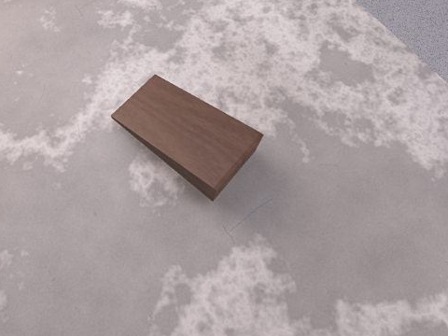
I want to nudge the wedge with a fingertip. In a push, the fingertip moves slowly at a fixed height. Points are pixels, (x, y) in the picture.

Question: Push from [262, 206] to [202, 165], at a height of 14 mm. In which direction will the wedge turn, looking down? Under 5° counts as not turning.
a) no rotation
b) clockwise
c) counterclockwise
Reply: b
